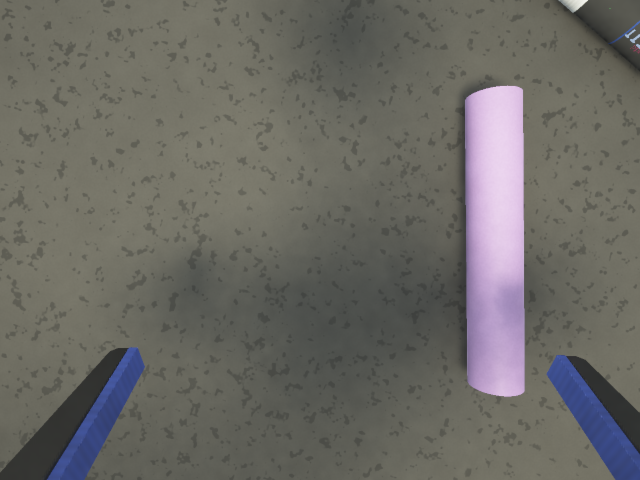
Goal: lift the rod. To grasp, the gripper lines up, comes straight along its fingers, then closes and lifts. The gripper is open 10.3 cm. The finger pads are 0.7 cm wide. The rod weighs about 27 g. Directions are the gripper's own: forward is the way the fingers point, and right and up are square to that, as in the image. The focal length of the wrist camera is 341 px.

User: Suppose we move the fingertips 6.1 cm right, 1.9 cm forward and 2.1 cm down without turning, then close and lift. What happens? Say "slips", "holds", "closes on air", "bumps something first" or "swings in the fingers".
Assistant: closes on air
